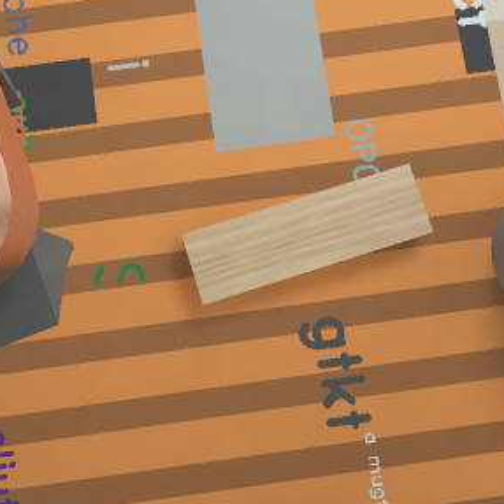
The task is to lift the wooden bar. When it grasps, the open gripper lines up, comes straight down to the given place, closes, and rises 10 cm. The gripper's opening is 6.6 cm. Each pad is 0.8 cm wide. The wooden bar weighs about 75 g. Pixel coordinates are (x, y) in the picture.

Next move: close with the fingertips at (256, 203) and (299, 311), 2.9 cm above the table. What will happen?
The fingers miss it, and close on air.
